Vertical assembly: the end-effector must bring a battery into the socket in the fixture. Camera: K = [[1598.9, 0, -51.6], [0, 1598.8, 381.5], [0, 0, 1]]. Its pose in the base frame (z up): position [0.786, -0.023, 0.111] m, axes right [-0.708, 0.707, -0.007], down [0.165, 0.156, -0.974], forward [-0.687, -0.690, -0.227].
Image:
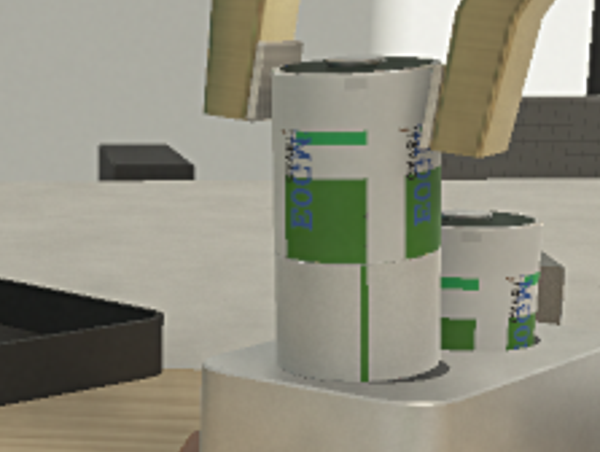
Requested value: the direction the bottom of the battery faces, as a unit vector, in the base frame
[-0.08, 0.01, -1.00]
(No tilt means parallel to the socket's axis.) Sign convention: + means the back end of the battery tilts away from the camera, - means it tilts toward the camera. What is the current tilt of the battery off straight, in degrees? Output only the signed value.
-4
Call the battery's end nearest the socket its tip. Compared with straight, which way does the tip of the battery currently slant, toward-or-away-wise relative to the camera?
Away from the camera
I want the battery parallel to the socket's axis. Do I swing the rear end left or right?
Right
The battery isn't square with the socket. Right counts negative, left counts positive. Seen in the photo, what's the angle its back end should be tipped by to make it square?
-3°
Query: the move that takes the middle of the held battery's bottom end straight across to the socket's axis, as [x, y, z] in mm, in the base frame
[-4.0, -1.2, 0.0]
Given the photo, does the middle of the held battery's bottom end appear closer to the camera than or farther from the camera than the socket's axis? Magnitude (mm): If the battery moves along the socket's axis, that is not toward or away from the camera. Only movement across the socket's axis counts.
Unclear from this view: probably between 12.0 mm closer and 0.0 mm. I'd look again from closer, or from another side.
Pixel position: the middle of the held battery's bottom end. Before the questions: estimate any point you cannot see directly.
(356, 361)
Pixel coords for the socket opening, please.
(361, 363)
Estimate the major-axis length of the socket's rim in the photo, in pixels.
174
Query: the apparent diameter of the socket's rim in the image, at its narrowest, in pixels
35
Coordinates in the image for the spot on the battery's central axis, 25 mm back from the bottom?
(356, 243)
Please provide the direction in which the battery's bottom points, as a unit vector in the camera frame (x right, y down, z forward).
[0.07, 0.96, 0.27]
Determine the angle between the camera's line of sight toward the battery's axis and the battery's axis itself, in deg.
74
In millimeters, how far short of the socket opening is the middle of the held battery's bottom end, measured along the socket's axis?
1.4 mm
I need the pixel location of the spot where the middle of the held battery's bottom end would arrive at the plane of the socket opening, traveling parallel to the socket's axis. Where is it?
(356, 367)
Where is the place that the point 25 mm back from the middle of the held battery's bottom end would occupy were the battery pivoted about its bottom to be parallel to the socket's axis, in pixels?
(363, 241)
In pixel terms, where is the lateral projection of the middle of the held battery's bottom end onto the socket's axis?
(362, 357)
